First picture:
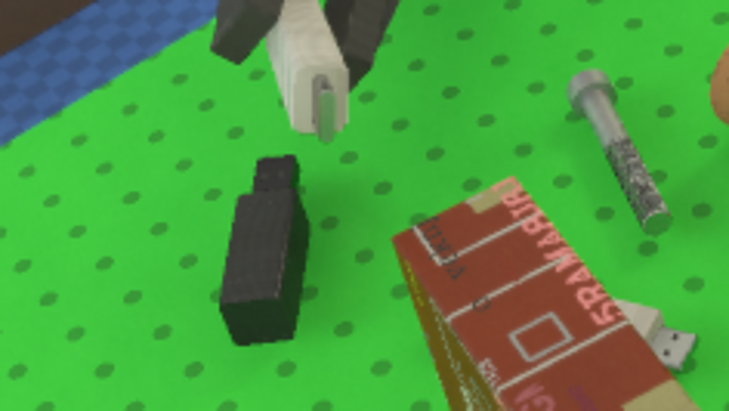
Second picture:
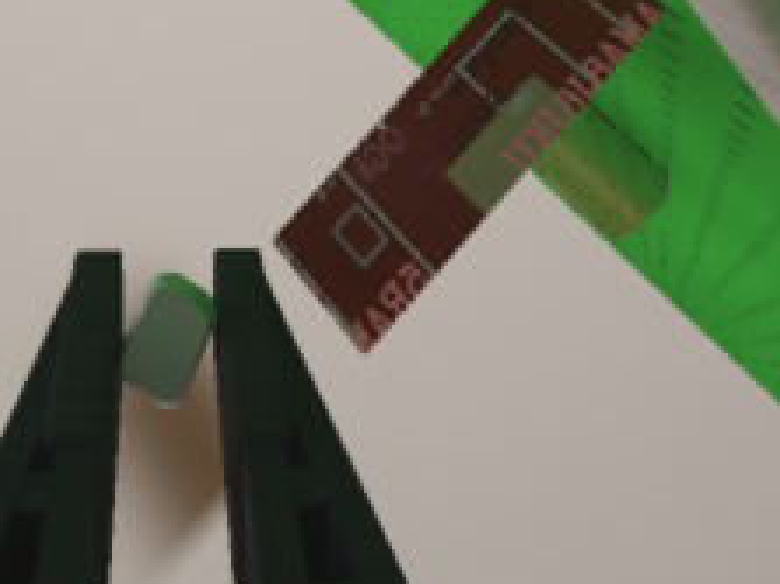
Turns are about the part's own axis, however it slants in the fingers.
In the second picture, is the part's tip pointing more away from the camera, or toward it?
Away
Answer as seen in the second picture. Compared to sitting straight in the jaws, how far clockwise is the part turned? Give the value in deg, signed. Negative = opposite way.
29
